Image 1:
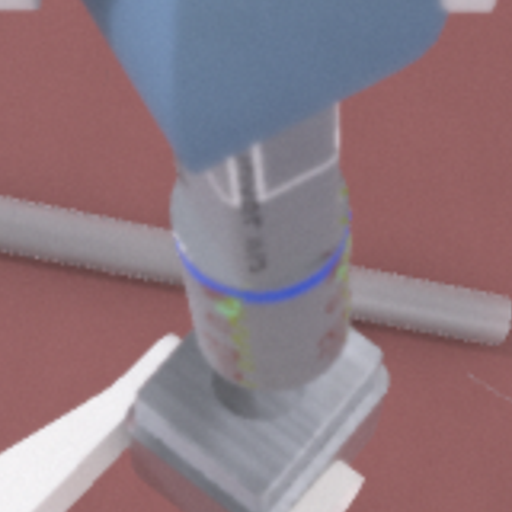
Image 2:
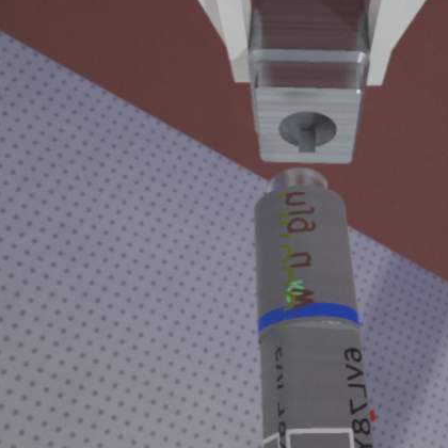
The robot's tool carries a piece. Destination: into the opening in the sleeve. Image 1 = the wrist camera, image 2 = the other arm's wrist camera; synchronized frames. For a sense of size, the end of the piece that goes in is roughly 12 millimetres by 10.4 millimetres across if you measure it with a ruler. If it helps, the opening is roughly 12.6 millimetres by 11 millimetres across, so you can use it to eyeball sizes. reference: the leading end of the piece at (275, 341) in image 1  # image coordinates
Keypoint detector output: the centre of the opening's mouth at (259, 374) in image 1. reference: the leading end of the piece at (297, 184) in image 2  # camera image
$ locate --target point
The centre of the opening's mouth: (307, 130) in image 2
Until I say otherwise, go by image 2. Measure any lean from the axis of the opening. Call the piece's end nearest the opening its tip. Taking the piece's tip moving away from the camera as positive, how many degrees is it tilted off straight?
1.7°
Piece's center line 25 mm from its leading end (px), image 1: (261, 226)
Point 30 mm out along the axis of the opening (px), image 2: (305, 278)
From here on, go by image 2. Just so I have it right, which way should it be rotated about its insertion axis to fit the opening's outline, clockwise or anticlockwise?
Anticlockwise
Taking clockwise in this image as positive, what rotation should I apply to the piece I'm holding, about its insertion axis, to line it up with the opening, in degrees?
-22.4°
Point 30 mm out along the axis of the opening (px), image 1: (268, 256)
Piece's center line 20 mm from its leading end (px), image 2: (305, 287)
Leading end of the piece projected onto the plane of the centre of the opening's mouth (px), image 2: (298, 130)
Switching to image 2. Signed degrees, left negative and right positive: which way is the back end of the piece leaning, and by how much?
+4.8°
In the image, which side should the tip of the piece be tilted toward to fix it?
Right
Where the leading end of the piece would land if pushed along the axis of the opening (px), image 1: (271, 383)
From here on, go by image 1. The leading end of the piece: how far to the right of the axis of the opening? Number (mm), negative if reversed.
1.4
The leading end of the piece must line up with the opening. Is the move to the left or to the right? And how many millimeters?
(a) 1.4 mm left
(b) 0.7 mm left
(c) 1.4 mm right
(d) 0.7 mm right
a
